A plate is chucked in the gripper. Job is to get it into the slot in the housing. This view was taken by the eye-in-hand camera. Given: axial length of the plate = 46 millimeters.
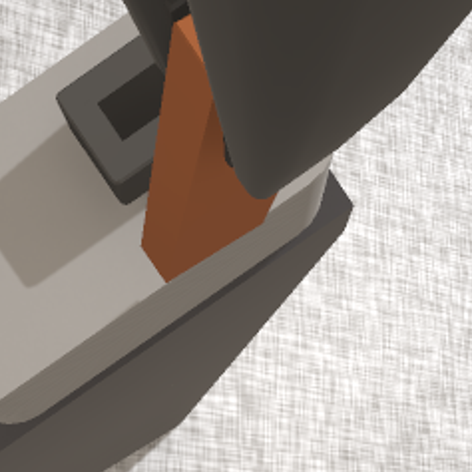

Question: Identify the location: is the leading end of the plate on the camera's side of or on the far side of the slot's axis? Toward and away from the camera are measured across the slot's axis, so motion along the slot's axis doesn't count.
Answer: camera's side
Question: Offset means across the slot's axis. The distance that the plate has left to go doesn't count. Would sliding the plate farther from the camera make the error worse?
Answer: No
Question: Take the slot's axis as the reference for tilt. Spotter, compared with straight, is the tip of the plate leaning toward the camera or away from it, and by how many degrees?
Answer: Toward the camera, 4°
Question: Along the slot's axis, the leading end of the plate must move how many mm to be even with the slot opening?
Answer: 2 mm
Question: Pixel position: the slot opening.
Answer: (159, 87)
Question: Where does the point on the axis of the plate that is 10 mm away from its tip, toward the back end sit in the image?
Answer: (213, 202)
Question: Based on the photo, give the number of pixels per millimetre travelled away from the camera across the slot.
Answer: 6.8
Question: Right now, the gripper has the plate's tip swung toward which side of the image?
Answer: Left
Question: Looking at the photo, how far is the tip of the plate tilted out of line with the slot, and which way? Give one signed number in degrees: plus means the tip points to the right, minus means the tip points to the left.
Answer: -13°
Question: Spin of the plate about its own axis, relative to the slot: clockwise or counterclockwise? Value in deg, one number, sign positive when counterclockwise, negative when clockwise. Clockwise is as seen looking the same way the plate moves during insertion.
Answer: 1
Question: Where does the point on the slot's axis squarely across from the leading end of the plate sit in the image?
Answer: (158, 78)
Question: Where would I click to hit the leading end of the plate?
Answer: (202, 235)
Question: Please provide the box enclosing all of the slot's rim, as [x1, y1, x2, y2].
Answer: [96, 32, 222, 141]
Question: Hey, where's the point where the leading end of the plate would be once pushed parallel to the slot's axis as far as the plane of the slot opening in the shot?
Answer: (203, 240)
